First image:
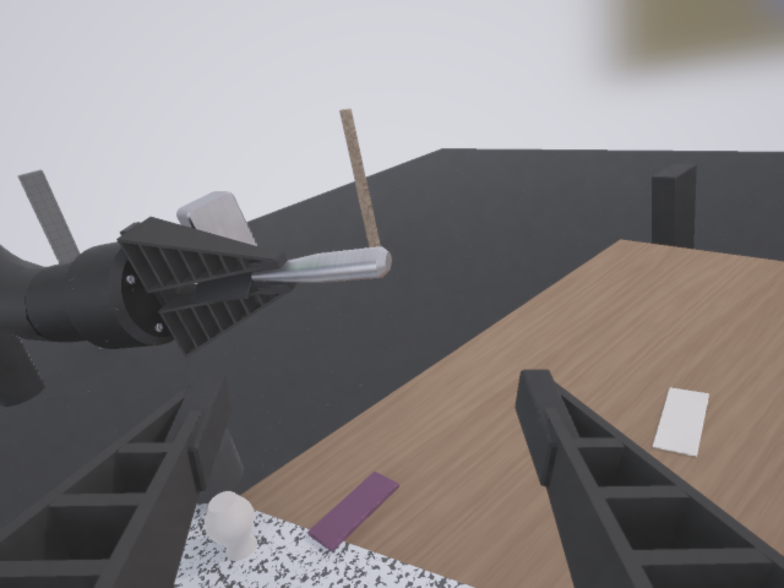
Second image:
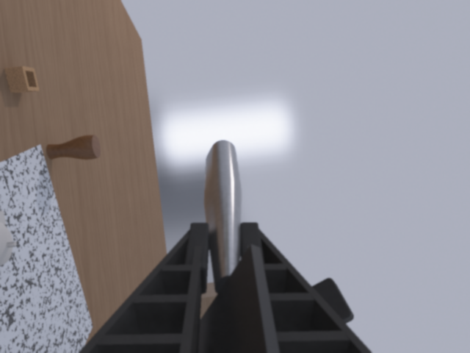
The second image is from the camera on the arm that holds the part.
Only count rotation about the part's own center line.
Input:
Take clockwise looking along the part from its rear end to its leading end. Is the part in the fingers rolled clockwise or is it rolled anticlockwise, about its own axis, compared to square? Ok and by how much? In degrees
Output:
27 deg clockwise

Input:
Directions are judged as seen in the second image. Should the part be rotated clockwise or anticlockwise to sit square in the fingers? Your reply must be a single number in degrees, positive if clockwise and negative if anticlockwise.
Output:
-27

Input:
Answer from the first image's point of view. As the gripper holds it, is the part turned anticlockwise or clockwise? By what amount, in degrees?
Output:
27 deg anticlockwise

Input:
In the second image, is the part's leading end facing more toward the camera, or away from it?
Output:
away
